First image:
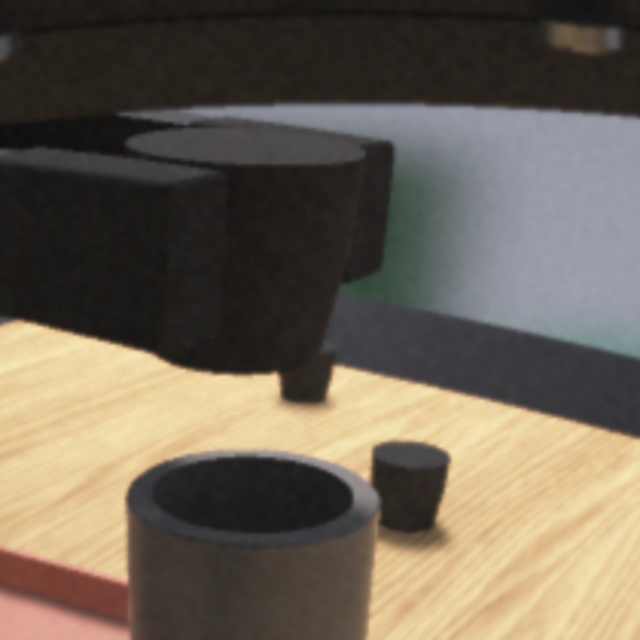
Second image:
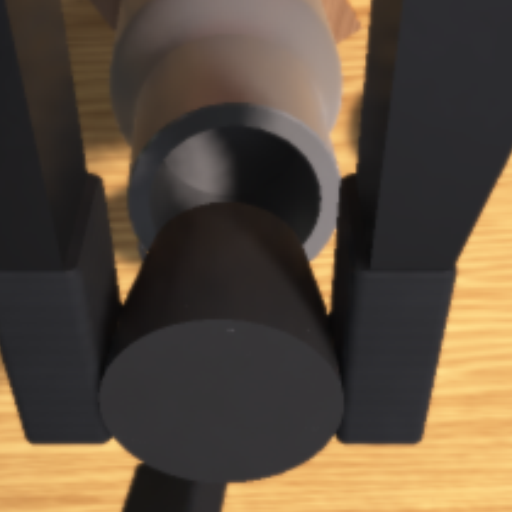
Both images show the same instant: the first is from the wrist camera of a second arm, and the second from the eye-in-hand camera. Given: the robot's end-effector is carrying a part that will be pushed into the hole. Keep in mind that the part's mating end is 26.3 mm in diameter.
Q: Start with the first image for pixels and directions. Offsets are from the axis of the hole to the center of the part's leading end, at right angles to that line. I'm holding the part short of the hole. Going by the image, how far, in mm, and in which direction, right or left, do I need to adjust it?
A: 3 mm, right
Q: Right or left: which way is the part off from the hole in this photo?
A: It's off to the left.
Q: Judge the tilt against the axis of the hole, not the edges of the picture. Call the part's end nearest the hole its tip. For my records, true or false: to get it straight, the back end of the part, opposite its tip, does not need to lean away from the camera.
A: False
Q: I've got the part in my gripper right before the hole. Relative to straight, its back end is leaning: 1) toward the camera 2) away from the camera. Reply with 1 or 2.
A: 1
